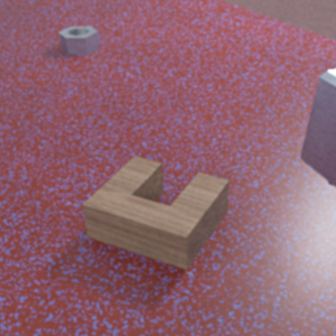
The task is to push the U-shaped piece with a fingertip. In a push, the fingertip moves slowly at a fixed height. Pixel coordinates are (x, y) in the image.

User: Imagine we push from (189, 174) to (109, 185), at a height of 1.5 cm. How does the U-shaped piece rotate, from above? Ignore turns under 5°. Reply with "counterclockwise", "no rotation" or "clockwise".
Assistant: counterclockwise
